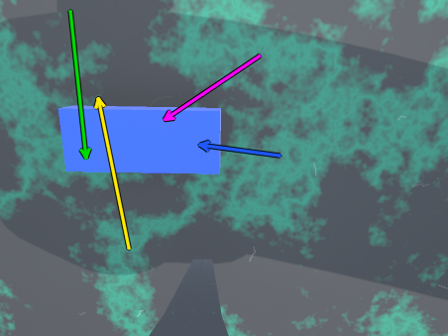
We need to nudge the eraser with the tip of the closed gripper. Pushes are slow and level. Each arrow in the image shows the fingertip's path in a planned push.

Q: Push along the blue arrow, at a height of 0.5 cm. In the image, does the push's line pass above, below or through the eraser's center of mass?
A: Through it

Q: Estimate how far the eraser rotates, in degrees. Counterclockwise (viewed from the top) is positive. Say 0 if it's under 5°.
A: 0
